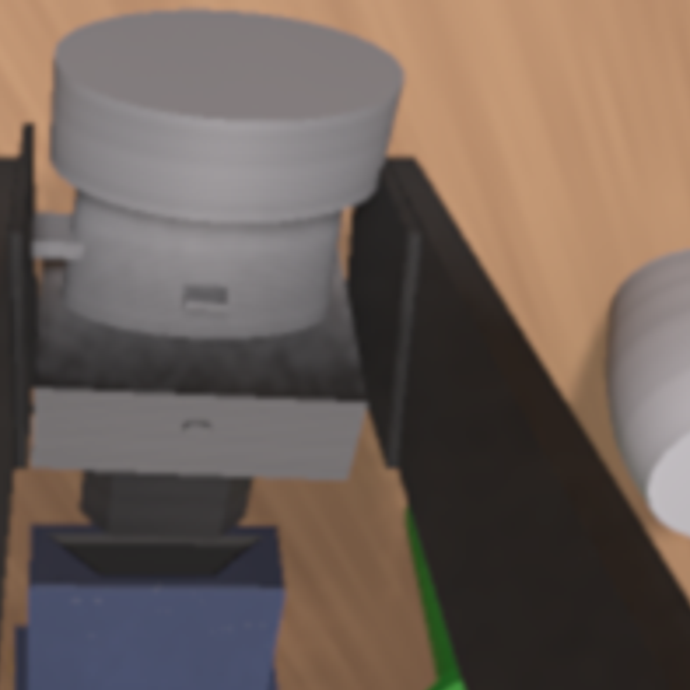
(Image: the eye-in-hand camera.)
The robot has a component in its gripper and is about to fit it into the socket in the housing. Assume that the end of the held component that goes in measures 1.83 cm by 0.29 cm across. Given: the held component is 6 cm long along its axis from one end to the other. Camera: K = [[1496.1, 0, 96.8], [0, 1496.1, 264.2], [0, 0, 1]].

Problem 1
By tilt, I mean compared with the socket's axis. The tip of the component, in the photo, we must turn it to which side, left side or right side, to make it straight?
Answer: right
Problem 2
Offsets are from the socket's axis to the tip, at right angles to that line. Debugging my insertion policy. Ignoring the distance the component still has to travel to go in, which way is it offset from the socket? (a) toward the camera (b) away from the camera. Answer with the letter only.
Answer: a
